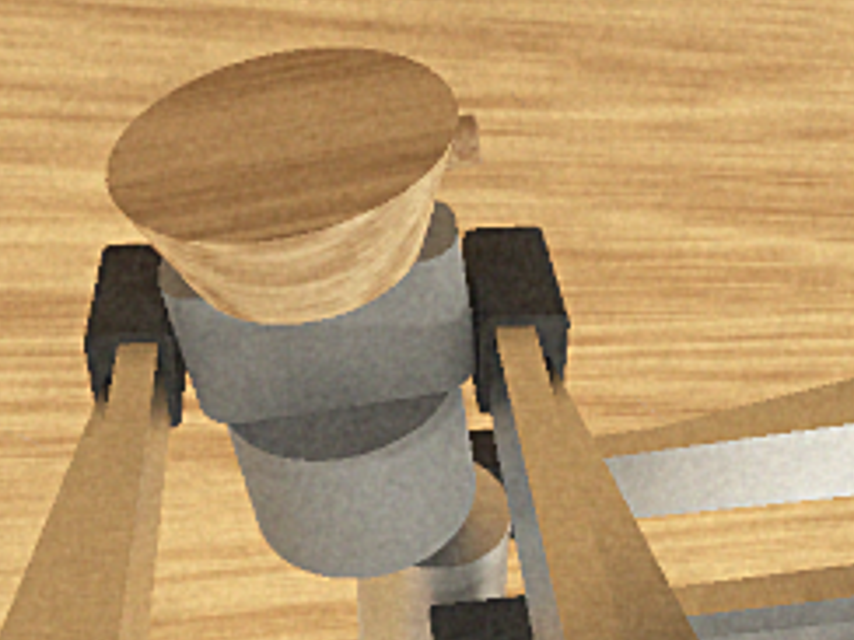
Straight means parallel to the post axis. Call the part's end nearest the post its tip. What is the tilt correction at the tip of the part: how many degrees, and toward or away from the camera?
2° toward the camera
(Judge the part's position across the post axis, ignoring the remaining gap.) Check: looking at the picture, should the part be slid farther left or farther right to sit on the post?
Farther right
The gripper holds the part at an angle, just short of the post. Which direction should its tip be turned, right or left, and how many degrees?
Left, 8 degrees
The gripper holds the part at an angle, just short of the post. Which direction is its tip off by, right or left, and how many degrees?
Right, 8 degrees
